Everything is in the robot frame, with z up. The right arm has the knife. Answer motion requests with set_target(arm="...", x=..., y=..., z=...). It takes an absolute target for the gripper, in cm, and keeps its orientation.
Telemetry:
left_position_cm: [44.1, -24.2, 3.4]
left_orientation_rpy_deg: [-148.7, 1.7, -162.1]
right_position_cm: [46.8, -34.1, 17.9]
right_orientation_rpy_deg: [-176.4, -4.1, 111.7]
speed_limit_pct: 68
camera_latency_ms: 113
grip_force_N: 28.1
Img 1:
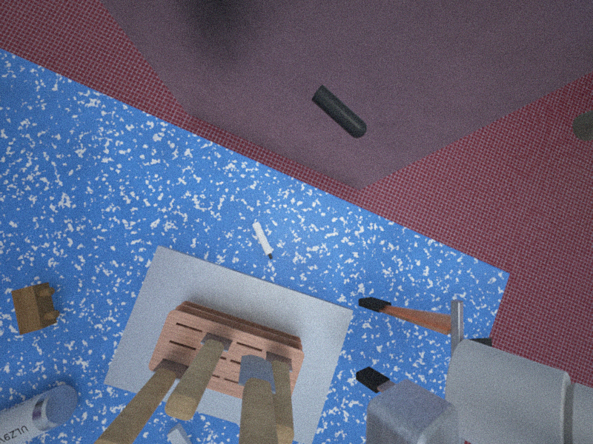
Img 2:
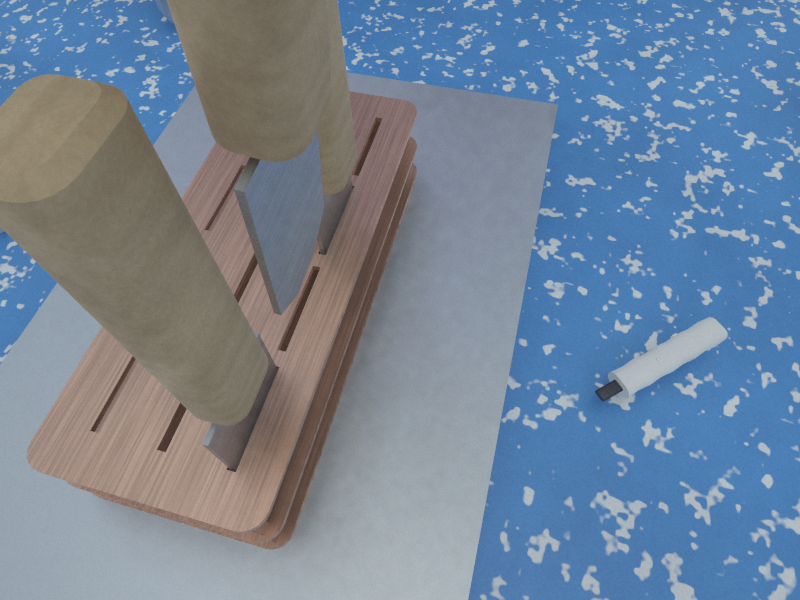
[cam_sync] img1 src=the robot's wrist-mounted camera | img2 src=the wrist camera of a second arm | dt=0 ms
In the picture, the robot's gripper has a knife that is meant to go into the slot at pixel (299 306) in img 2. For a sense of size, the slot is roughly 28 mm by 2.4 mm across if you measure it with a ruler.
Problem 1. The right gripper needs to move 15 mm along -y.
set_target(arm="right", x=46.8, y=-35.6, z=17.9)
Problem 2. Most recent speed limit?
68%
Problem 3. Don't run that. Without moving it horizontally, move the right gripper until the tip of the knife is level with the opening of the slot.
set_target(arm="right", x=46.8, y=-34.1, z=14.9)
